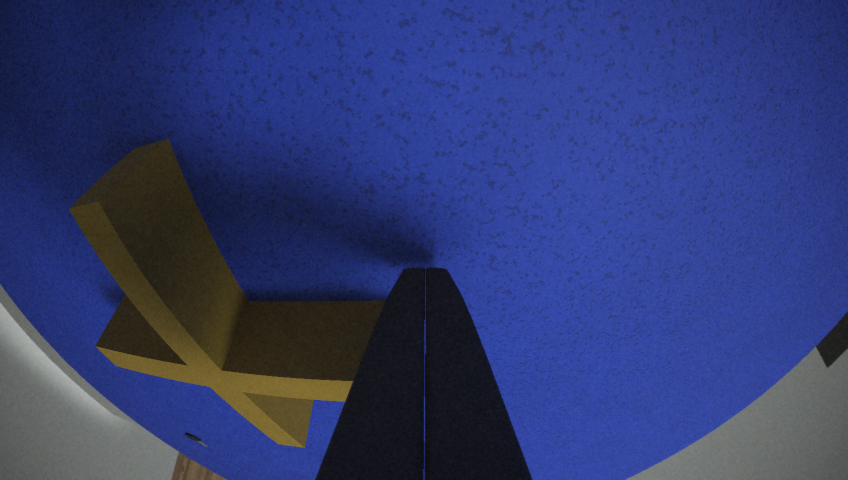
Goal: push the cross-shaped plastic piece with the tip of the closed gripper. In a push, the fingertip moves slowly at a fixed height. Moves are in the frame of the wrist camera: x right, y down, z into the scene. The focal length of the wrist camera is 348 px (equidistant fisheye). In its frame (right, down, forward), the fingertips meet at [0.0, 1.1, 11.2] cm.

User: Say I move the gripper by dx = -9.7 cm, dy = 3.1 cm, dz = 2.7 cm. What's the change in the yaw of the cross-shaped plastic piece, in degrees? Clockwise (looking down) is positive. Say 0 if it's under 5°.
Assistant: 0

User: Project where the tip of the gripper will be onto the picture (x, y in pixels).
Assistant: [216, 330]

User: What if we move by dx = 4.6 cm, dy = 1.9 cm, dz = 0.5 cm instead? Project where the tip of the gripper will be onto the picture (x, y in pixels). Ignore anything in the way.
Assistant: [553, 323]
